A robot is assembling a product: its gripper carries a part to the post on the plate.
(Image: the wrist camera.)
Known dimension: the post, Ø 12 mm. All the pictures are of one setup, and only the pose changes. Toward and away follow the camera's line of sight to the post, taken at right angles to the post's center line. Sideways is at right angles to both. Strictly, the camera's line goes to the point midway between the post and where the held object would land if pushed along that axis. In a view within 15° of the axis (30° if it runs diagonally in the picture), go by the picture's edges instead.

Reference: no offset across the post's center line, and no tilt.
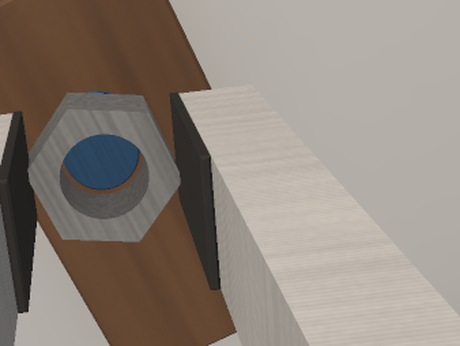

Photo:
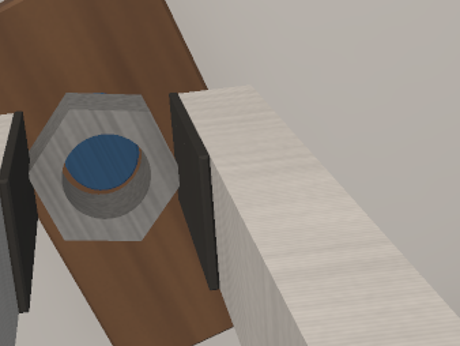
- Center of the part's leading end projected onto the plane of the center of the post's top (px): (99, 147)
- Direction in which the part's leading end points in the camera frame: [-0.09, -0.31, 0.95]

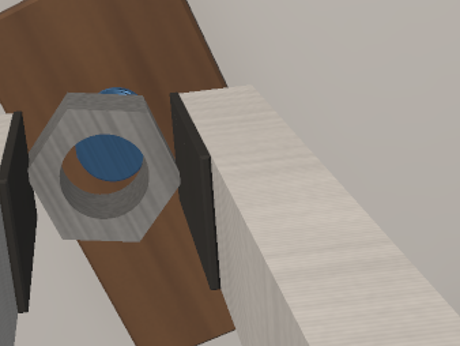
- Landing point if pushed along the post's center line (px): (104, 140)
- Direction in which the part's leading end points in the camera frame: [-0.04, -0.31, 0.95]

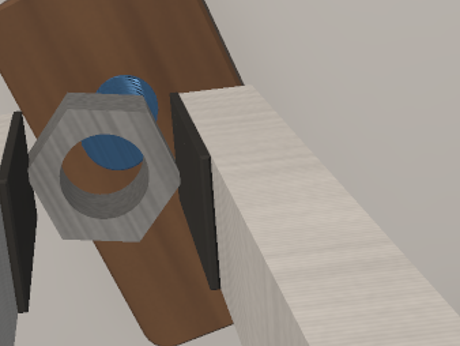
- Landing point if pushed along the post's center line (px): (106, 139)
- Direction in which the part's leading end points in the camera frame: [-0.04, -0.31, 0.95]

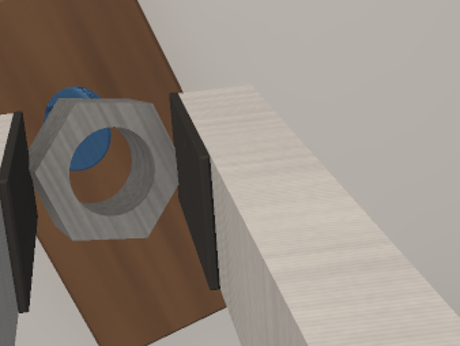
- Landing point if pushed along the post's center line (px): (90, 140)
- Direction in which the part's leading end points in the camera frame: [-0.29, -0.13, 0.95]

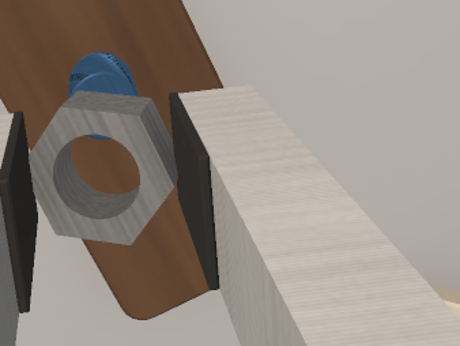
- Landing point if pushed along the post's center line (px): (107, 130)
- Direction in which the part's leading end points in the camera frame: [0.22, -0.31, 0.92]

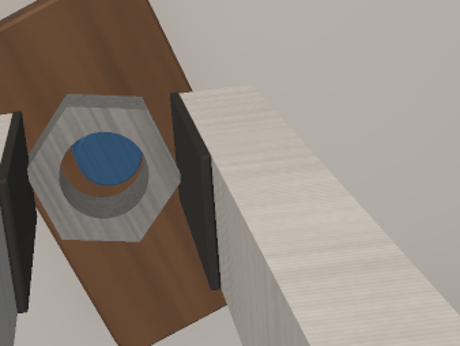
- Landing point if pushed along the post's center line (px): (87, 126)
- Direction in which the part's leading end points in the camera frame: [-0.04, -0.26, 0.97]

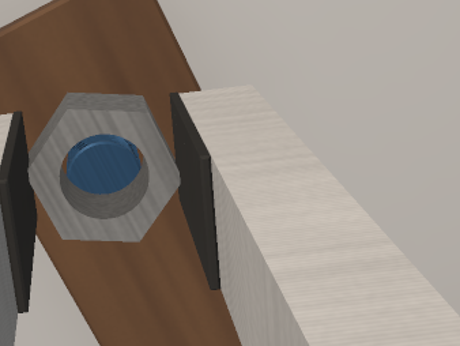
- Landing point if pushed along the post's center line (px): (101, 152)
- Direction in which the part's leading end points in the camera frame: [-0.04, -0.31, 0.95]
